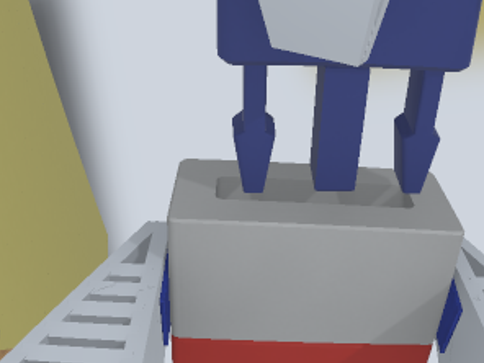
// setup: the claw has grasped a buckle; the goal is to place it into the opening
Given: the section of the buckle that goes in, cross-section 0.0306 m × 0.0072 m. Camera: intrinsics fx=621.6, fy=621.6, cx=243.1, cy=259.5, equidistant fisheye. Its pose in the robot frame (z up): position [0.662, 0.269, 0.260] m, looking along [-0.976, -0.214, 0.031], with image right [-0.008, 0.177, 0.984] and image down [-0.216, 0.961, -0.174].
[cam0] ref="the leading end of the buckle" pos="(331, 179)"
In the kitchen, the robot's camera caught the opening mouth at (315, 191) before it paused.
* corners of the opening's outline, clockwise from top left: (217, 176), (405, 185), (416, 208), (214, 198)
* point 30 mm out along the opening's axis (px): (334, 1)
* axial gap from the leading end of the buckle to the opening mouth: 2 mm
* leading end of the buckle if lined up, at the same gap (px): (316, 178)
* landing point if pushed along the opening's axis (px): (329, 192)
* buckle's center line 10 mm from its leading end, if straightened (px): (338, 119)

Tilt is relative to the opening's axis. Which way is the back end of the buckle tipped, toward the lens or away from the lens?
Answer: Toward the lens

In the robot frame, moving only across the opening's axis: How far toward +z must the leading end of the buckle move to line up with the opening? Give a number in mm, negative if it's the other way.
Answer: -2

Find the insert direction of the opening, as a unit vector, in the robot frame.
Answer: [-0.73, 0.67, -0.17]

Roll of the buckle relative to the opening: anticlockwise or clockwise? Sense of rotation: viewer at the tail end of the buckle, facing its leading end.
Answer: anticlockwise

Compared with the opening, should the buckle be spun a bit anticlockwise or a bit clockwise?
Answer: clockwise
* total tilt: 8°
